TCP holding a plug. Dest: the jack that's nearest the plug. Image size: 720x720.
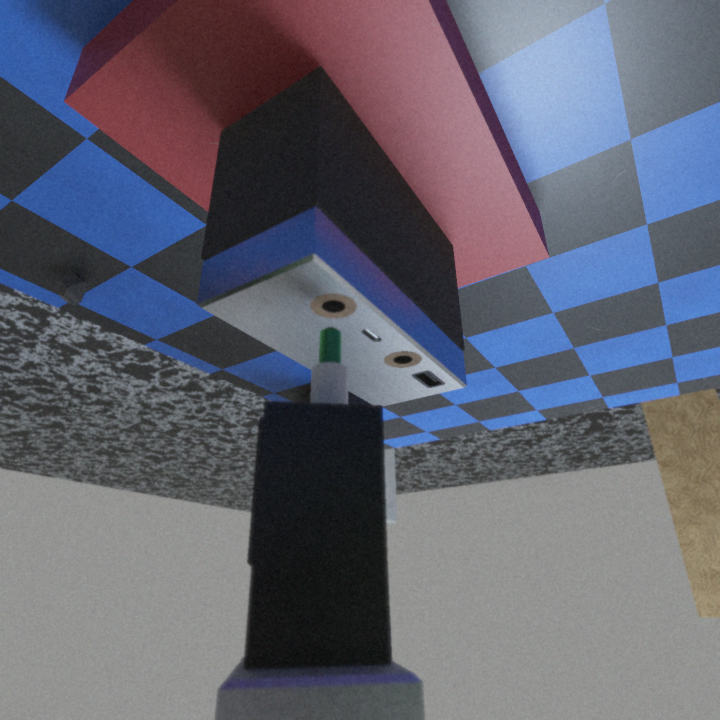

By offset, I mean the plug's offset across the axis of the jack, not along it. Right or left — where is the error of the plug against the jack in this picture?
Left

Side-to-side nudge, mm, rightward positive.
0.6 mm

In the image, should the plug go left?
No
